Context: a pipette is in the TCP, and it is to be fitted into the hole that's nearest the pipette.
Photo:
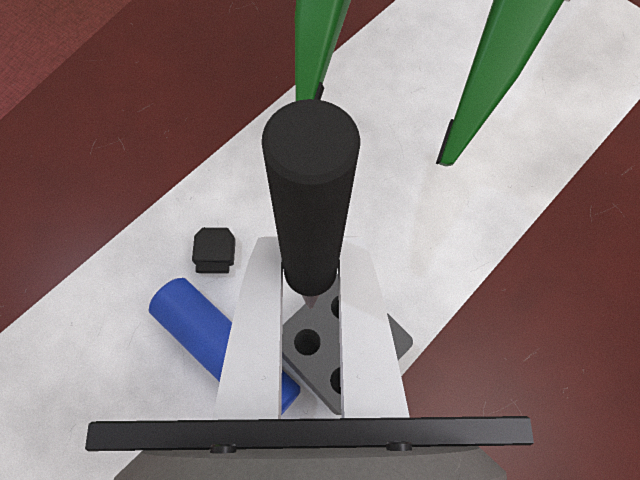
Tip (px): [310, 306]
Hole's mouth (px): [307, 342]
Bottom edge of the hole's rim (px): [307, 355]
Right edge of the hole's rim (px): [320, 342]
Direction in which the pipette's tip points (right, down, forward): [-0.02, 0.34, 0.94]
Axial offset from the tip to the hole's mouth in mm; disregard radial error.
Unclear from nearly end-on: about 79 to 106 mm. A side view would help.
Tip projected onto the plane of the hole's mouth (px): [310, 342]
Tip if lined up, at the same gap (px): [305, 306]
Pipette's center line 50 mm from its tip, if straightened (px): [310, 264]
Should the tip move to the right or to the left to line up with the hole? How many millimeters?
Left, 1.6 mm
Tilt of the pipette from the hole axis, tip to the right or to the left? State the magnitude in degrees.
0°
